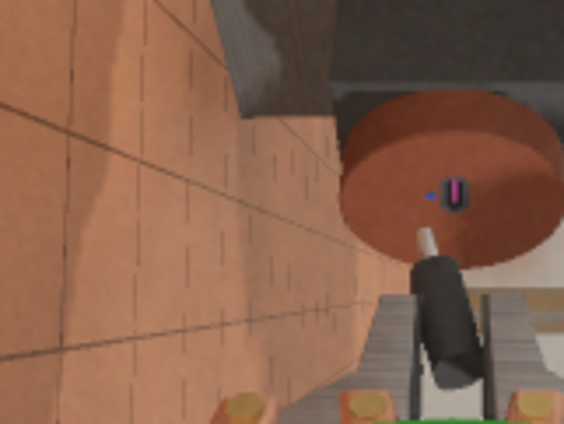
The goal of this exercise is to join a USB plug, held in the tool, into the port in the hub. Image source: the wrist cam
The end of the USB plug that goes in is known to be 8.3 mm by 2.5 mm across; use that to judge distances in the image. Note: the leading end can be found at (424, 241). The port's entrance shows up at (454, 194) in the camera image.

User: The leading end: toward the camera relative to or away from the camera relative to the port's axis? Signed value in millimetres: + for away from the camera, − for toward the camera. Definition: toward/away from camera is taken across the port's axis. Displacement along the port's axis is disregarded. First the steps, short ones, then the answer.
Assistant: Leading end at (424, 241), port at (454, 194)
Gap along the axis ≈ 20.2 mm
Pushed straight in, it lands at (426, 147)
Its miss has a component of 46.7 px toward the camera
Scale that way ≈ 3.45 px/mm
Offset = 46.7 / 3.45 = 13.5 mm
=> -13.5
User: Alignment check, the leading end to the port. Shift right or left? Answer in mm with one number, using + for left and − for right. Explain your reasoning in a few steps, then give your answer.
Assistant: Leading end at (424, 241), port at (454, 194)
Gap along the axis ≈ 20.2 mm
Pushed straight in, it lands at (426, 147)
Its miss has a component of 28.7 px left
Scale that way ≈ 5.46 px/mm
Offset = 28.7 / 5.46 = 5.3 mm
=> -5.3
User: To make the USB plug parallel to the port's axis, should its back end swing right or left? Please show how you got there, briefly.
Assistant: Leading end at (424, 241)
20 mm back along its center line: (452, 345)
If it were straight, that would be at (421, 349)
The difference has a component of 30.5 px right
At about 6.6 px/mm, that's 30.5 / 6.6 = 4.6 mm
Its back end leans asin(4.6 / 20) = 13° that way, so its leading end points left
=> Left
